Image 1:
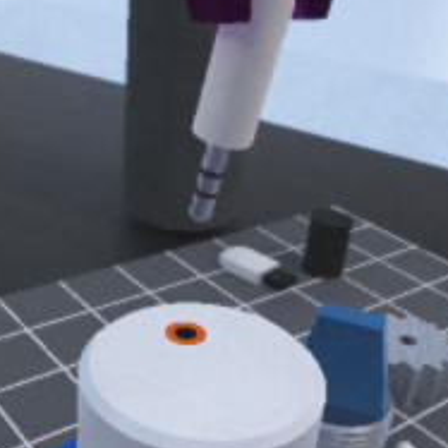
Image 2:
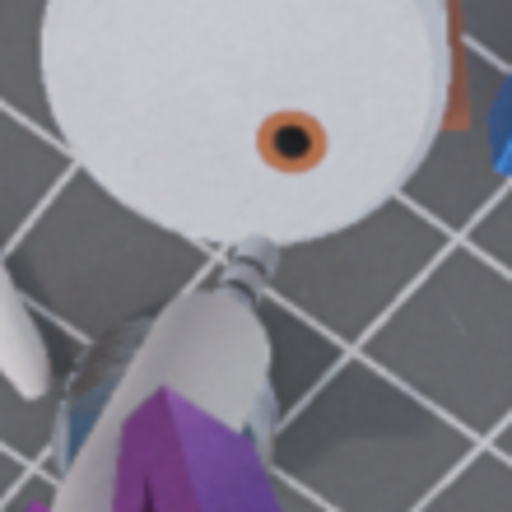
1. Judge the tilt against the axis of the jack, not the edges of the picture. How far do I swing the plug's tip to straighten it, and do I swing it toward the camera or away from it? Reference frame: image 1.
3.5°, toward the camera
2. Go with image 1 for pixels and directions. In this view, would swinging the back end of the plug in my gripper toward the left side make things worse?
No
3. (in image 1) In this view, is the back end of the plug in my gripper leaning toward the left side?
No
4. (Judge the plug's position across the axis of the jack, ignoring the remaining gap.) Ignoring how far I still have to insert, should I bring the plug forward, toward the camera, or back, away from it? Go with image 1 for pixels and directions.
I should bring it back.
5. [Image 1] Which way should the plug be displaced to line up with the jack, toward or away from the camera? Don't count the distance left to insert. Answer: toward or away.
away
